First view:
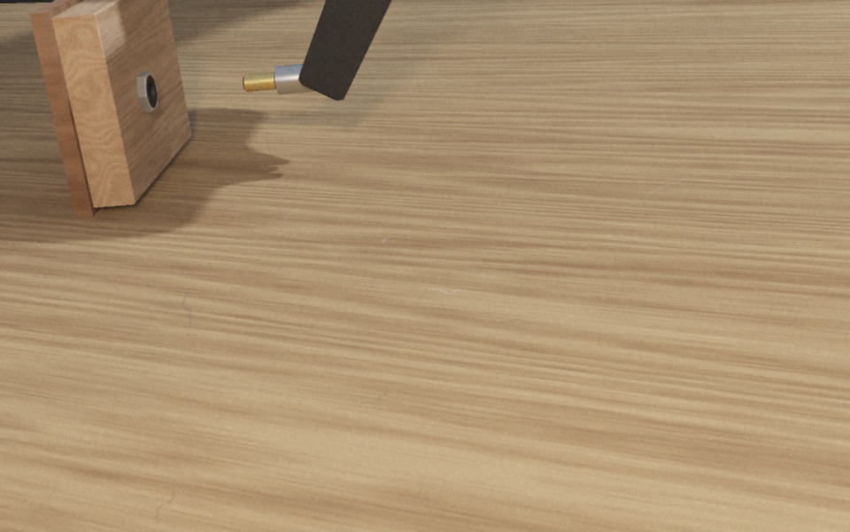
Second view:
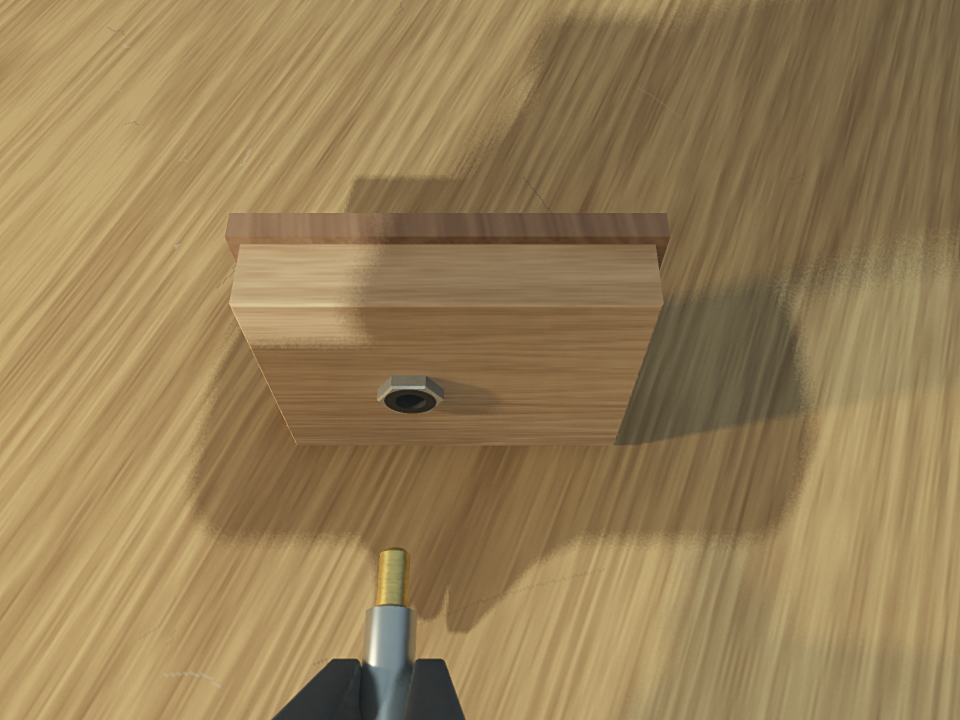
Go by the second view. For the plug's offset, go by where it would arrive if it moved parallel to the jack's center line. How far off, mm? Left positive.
1.4 mm
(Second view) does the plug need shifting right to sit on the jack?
yes
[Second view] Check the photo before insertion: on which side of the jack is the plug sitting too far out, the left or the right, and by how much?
The left, 1.4 mm
